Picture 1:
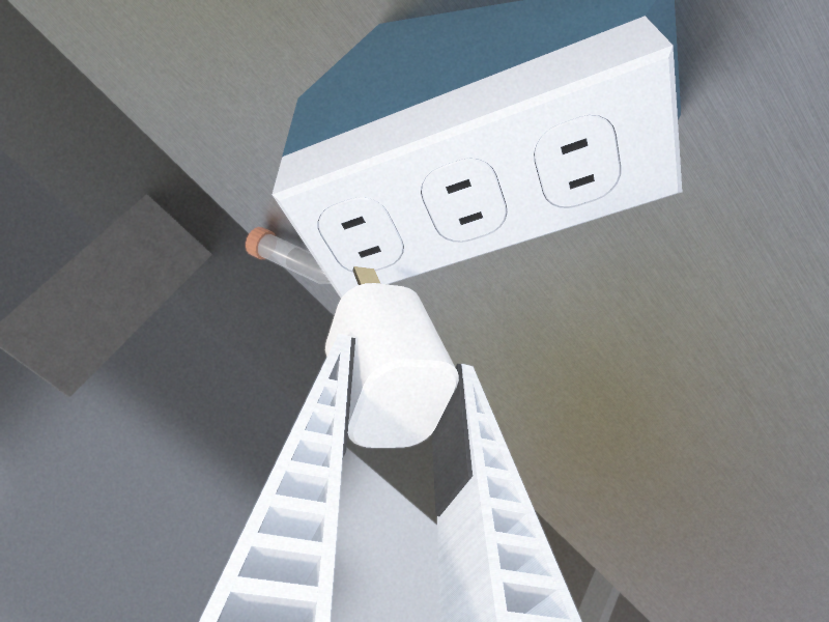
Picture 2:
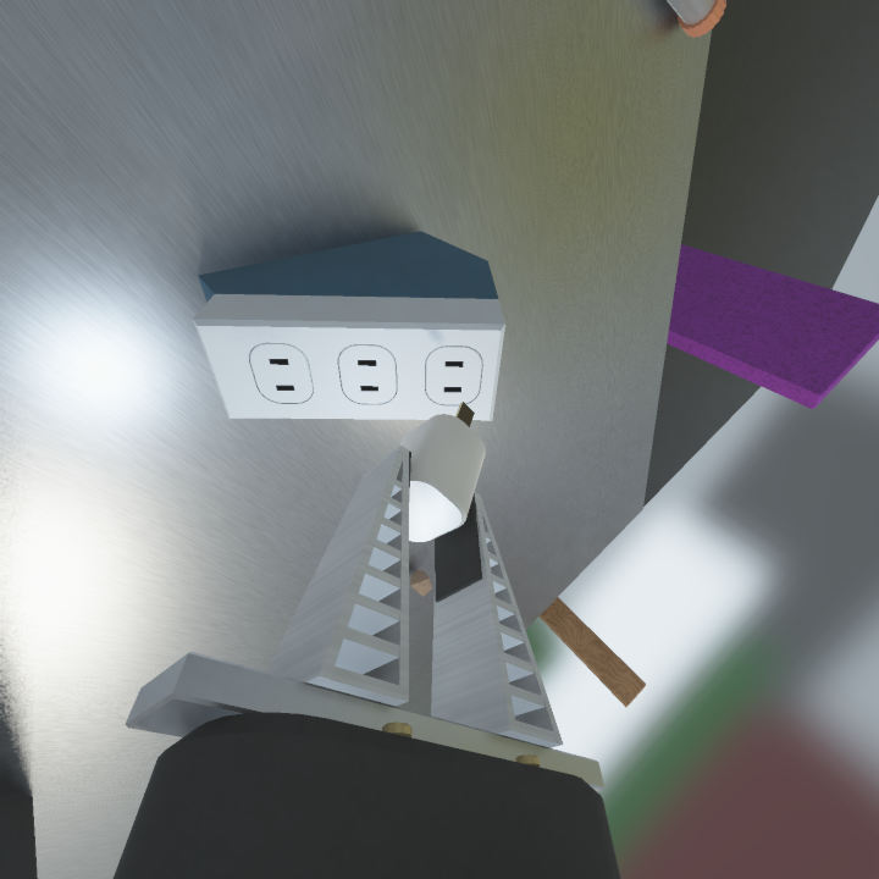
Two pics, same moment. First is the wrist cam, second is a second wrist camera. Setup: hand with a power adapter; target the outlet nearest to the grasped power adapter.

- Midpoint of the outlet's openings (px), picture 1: [361, 237]
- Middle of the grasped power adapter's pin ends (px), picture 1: [357, 286]
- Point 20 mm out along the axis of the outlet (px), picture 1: [359, 277]
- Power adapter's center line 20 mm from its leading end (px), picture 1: [373, 328]
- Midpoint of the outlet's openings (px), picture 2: [453, 377]
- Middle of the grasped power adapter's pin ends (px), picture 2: [456, 415]
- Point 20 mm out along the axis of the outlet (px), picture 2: [455, 405]
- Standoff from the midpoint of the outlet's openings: 24.9 mm
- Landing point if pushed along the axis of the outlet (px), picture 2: [453, 378]
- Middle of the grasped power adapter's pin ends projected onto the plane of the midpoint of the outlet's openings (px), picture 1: [360, 235]
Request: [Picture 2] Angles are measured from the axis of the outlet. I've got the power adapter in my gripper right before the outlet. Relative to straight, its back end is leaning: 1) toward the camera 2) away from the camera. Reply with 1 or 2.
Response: 1
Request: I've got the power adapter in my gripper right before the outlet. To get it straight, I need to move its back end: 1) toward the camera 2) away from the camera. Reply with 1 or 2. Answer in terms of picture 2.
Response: 2
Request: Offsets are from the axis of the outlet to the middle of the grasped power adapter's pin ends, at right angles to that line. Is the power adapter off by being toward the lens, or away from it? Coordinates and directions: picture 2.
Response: Away from the lens, 0.8 mm.
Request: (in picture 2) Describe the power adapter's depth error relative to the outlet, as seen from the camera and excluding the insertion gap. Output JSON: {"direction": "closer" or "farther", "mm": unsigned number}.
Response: {"direction": "farther", "mm": 0.8}
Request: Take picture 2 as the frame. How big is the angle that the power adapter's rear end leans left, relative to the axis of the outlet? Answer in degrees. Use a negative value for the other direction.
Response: 16
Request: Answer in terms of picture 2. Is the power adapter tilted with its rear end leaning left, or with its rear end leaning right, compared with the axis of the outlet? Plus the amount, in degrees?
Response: 16° left
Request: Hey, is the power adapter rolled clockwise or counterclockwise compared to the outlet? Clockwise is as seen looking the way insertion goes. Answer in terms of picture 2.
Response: Clockwise
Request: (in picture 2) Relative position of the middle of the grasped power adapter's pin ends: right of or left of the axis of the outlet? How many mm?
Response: 0.1 mm left
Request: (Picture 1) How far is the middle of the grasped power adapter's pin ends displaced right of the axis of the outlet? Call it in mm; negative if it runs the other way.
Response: -0.4
